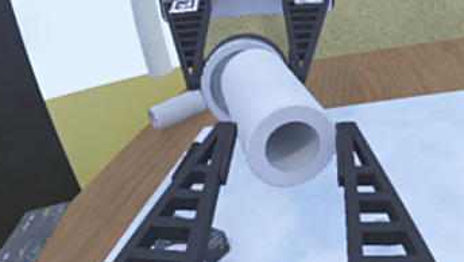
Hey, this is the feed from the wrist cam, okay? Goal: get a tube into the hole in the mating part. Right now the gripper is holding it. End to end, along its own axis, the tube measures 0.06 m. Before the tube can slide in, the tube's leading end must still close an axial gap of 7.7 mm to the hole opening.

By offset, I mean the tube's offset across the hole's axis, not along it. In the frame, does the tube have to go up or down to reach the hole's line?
It has to go down in the frame.
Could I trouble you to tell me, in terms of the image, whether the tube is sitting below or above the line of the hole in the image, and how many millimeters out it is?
Above, 3 mm
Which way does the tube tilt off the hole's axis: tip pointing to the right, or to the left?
left
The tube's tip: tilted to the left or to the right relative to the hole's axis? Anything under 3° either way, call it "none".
left
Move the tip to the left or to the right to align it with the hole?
left
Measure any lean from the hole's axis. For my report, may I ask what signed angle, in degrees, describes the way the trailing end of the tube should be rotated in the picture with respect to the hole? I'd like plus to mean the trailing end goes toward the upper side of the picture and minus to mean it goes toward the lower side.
+8°
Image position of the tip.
(254, 81)
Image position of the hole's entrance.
(245, 85)
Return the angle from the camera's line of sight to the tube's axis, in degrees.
21
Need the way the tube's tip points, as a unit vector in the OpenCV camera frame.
[-0.24, -0.45, 0.86]
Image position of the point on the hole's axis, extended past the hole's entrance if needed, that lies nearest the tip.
(244, 89)
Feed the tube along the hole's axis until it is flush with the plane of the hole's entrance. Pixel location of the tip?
(254, 78)
